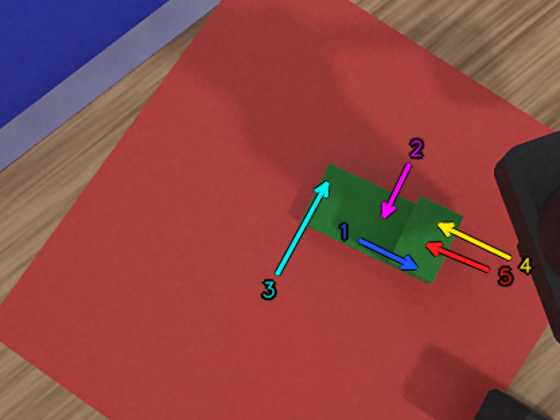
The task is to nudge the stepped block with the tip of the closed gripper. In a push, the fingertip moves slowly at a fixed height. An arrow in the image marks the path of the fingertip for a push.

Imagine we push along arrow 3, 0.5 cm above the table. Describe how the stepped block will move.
It slides, and turns clockwise by about 30° (seen from above).
